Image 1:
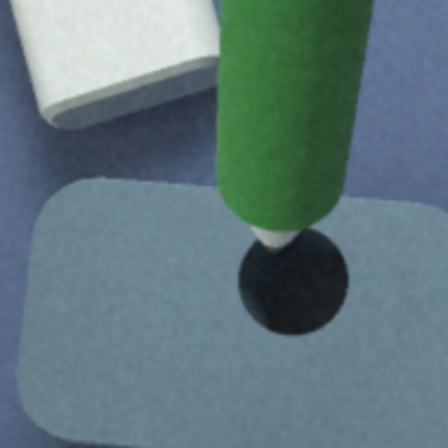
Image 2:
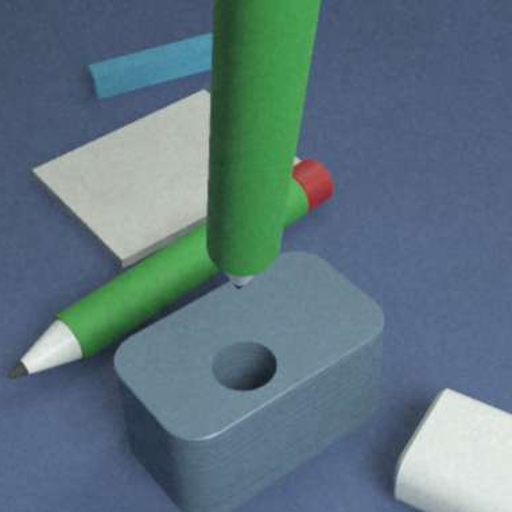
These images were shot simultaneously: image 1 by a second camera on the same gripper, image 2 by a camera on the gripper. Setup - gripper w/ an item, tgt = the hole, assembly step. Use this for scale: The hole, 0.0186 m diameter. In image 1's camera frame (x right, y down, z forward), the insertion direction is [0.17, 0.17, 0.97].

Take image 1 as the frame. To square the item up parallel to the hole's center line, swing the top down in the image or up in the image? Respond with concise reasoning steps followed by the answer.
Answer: Leading end at x=273, y=248
50 mm back along its center line: x=289, y=74
If it were straight, that would be at x=222, y=193
The difference has a component of 121.0 px up in the image
At about 7.95 px/mm, that's 121.0 / 7.95 = 15.2 mm
Its top leans asin(15.2 / 50) = 18° that way, so its leading end points down in the image
Answer: down
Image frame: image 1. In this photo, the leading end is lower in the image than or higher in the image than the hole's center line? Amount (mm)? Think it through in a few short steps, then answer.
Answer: Leading end at x=273, y=248, hole at x=293, y=280
Gap along the axis ≈ 33.0 mm
Pushed straight in, it lands at x=298, y=274
Its miss has a component of 5.6 px up in the image
Scale that way ≈ 5.98 px/mm
Offset = 5.6 / 5.98 = 0.9 mm
Answer: 0.9 mm higher
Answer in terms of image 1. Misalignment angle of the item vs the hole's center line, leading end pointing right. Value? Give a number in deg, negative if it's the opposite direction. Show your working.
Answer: Leading end at x=273, y=248
50 mm back along its center line: x=289, y=74
If it were straight, that would be at x=222, y=193
The difference has a component of 64.7 px right
At about 8.05 px/mm, that's 64.7 / 8.05 = 8.0 mm
Its top leans asin(8.0 / 50) = 9° that way, so its leading end points left
Answer: -9
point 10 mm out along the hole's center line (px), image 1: x=286, y=273
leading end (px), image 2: x=238, y=286
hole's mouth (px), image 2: x=244, y=365
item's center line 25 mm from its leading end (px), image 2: x=243, y=240
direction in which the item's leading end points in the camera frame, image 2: [0.00, 0.46, 0.89]
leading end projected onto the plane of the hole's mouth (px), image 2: x=244, y=369
